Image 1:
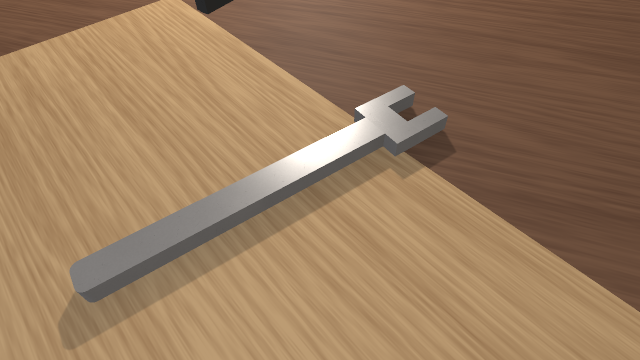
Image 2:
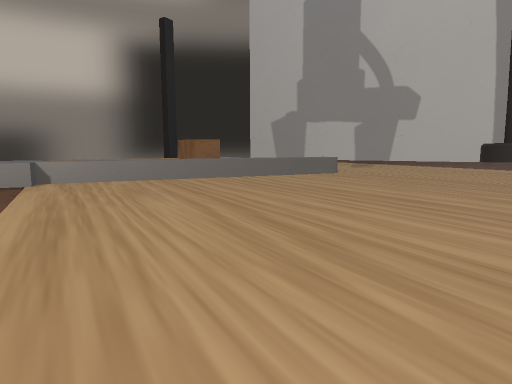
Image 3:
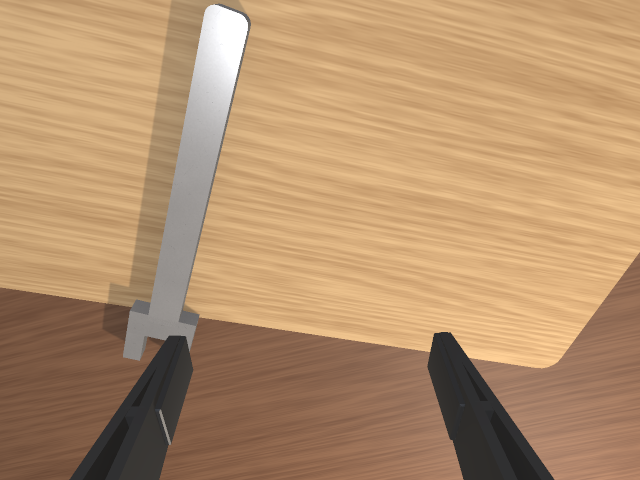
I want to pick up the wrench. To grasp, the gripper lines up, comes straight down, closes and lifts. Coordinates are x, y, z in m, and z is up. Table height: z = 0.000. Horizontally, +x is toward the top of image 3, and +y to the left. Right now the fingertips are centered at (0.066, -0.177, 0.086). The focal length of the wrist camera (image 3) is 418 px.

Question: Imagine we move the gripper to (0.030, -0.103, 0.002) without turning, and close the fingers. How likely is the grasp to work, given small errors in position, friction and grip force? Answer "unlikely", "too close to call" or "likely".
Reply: likely

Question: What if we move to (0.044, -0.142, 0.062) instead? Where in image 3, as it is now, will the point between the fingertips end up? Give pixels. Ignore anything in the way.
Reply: (220, 346)

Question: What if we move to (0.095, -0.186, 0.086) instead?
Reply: (342, 275)

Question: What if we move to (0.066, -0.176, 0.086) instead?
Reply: (305, 351)

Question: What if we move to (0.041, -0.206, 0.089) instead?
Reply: (394, 406)
